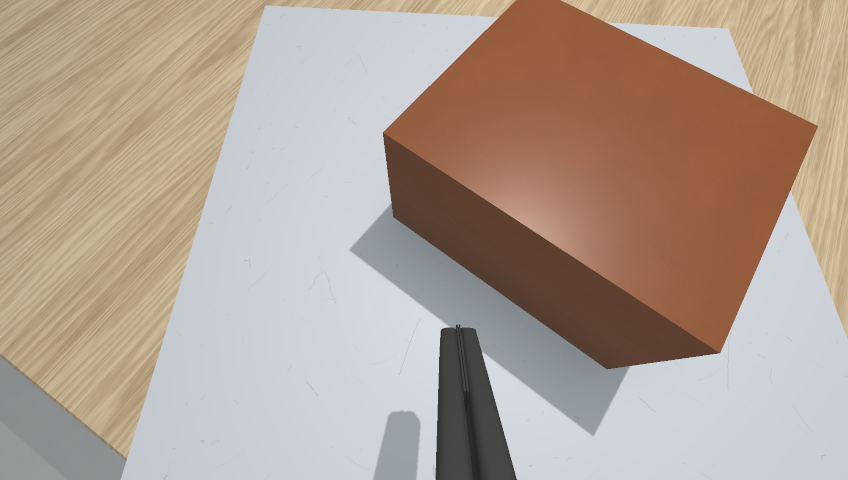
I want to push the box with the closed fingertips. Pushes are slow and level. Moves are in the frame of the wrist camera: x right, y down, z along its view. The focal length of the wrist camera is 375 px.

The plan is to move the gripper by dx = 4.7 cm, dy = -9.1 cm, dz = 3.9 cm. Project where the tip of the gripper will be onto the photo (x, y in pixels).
(553, 114)

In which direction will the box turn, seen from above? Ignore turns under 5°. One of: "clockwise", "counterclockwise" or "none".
clockwise

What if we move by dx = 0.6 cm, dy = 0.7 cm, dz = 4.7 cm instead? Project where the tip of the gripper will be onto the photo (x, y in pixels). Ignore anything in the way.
(461, 328)

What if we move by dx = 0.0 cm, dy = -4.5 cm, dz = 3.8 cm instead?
(449, 217)

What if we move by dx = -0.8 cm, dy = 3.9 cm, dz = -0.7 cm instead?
(435, 462)
